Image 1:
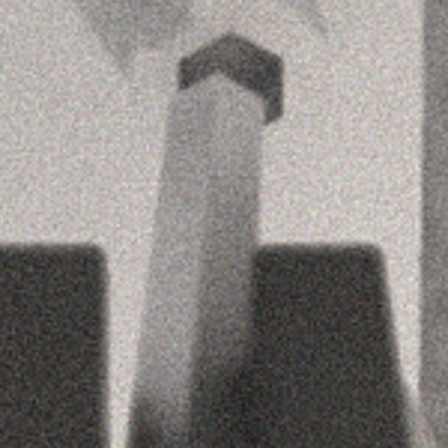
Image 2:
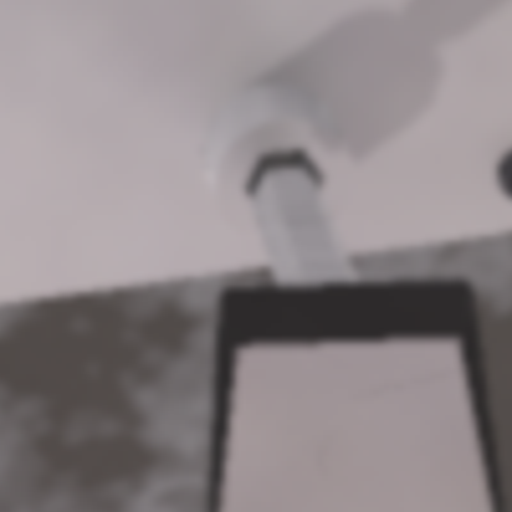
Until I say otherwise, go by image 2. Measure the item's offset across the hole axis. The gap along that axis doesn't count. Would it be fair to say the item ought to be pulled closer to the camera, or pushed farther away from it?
pushed
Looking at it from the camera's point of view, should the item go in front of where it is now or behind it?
behind
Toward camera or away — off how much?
0.9 mm toward the camera.
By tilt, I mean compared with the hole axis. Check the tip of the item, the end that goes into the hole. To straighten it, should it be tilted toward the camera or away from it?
Toward the camera
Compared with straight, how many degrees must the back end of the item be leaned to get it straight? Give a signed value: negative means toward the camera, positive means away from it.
+3.7°
